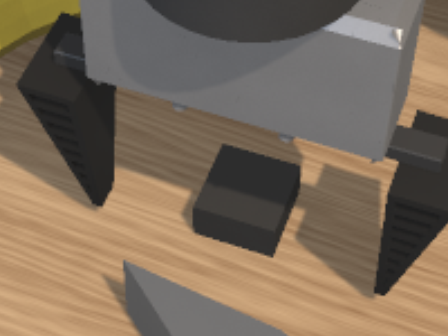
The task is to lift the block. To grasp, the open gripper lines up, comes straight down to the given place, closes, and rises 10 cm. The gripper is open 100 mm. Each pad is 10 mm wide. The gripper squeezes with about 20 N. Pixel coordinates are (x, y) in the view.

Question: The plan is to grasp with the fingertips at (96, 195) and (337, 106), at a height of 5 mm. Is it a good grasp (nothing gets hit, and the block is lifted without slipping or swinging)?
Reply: No.
